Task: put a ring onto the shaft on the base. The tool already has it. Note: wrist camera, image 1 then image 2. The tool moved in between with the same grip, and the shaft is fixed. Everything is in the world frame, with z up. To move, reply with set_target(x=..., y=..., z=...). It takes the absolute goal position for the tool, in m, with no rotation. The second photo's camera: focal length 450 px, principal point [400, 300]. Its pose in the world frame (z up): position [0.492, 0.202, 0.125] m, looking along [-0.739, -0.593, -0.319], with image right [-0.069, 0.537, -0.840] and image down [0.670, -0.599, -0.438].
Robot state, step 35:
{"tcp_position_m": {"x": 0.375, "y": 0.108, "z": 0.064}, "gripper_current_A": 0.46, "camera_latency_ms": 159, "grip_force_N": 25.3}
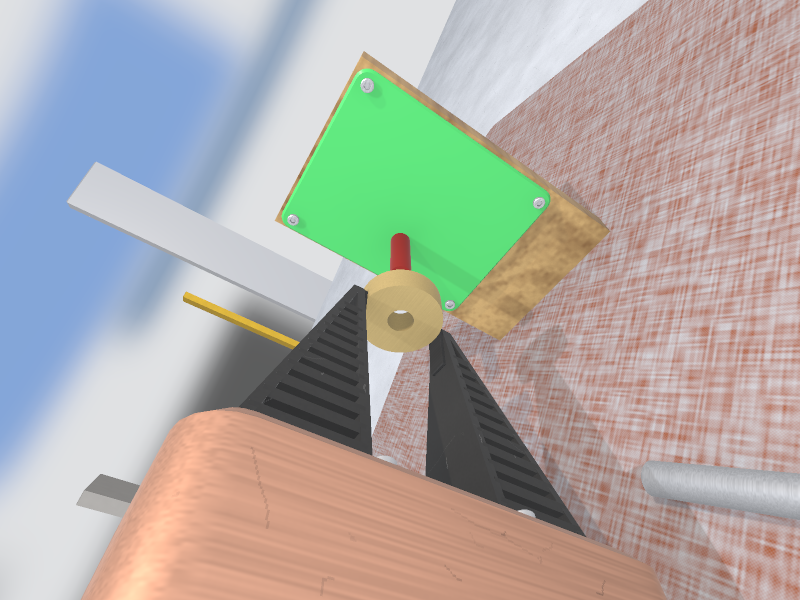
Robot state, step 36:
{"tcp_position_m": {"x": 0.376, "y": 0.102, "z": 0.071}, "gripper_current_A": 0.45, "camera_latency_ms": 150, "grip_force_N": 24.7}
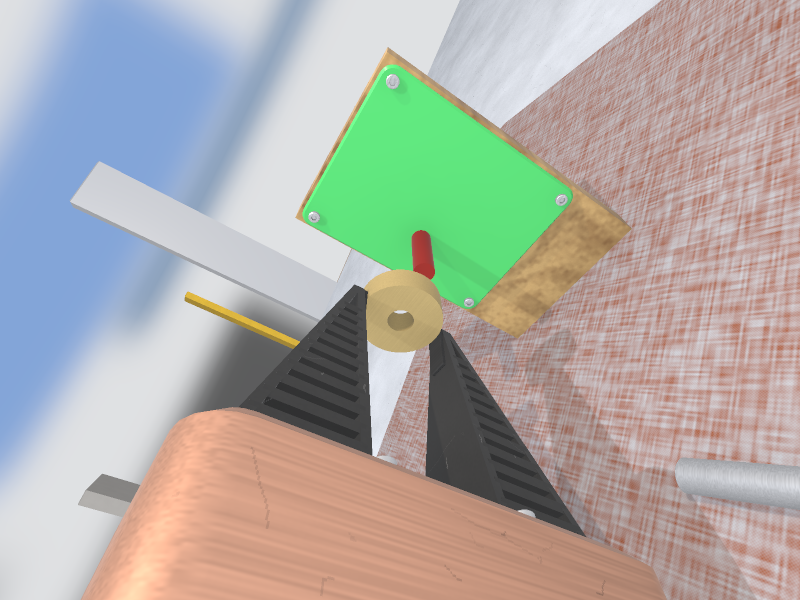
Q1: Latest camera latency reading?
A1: 150 ms
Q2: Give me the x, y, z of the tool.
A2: {"x": 0.376, "y": 0.102, "z": 0.071}
